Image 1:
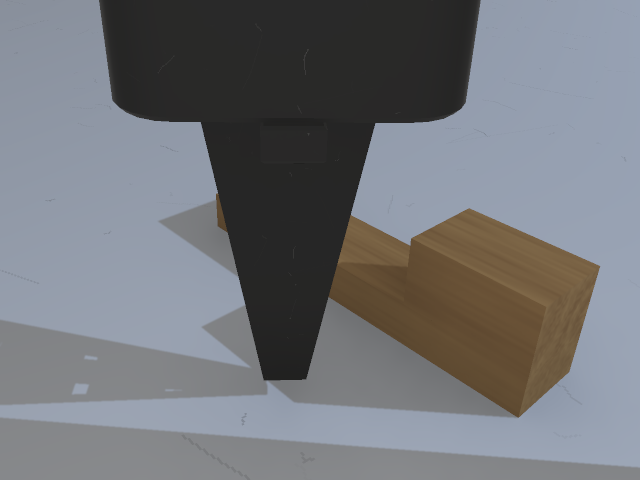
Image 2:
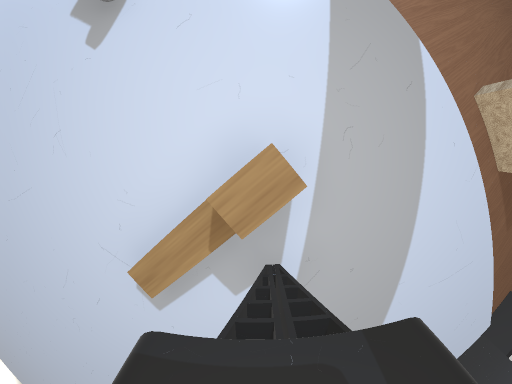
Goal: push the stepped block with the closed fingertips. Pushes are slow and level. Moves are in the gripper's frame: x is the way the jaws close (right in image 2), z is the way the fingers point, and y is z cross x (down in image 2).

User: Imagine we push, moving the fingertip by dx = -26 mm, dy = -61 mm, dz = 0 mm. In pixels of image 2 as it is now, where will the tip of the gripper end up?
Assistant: (232, 184)

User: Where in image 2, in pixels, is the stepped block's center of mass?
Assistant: (217, 219)

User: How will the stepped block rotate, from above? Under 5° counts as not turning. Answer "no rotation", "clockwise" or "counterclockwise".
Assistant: counterclockwise
